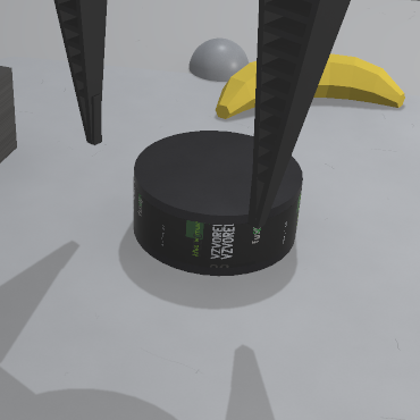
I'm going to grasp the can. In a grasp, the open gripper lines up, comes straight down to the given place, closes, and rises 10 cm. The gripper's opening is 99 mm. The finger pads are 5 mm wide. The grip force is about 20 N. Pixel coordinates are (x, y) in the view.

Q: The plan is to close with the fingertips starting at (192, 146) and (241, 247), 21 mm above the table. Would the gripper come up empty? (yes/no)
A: no
